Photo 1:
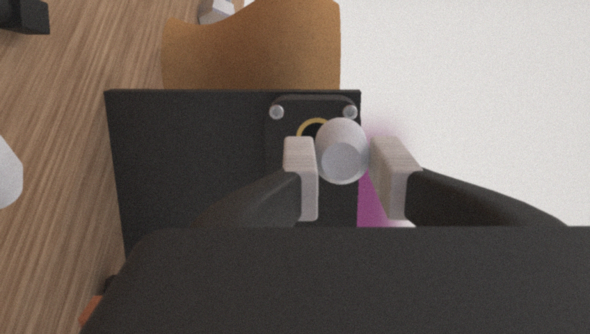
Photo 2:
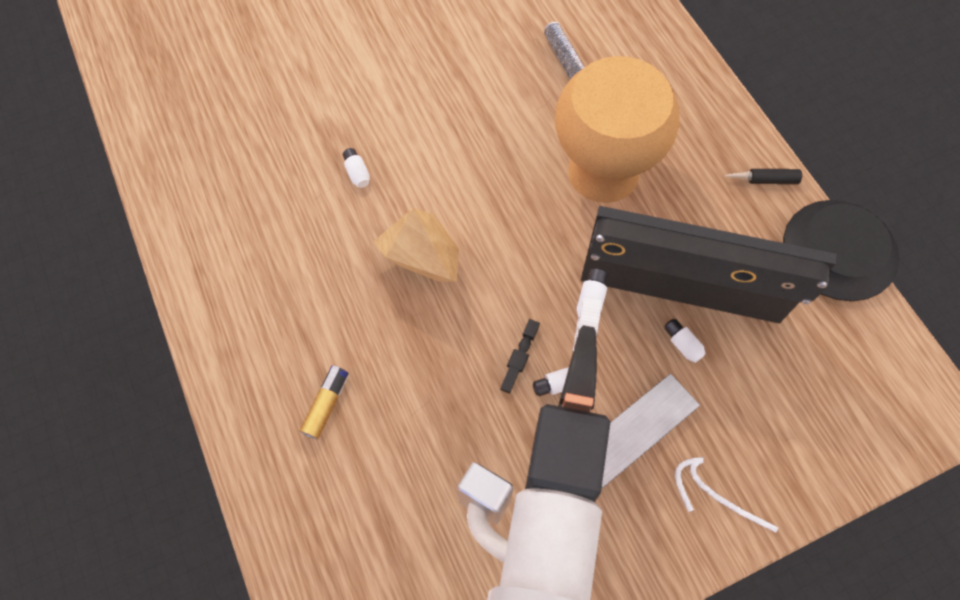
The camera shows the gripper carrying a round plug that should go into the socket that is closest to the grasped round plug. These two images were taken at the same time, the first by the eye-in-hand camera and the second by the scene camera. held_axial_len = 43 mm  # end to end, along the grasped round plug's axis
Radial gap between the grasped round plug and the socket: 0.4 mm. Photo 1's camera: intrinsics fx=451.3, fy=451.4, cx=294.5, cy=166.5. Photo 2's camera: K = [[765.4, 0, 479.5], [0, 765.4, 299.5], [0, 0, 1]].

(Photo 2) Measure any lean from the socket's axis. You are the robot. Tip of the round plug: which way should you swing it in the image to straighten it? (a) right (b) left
b

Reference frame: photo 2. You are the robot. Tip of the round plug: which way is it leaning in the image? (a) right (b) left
a

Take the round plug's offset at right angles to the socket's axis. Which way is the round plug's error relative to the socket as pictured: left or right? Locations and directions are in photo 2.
Left

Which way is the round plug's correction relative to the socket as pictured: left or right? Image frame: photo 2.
Right

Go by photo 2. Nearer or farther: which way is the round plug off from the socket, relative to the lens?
Nearer

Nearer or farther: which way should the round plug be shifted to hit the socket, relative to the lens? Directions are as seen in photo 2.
Farther

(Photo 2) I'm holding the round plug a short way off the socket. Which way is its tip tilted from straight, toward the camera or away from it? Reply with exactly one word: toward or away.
toward

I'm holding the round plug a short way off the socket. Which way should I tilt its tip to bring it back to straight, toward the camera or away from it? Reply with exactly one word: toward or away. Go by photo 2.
away
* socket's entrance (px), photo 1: (317, 138)
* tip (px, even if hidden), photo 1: (340, 135)
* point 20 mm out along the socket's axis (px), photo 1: (317, 150)
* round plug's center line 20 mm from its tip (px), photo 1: (340, 146)
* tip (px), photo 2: (599, 270)
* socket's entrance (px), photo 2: (613, 249)
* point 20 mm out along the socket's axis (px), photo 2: (609, 270)
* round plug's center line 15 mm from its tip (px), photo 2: (594, 287)
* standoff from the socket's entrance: 27 mm
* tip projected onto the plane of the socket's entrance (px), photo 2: (605, 242)
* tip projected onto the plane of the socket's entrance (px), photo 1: (336, 121)
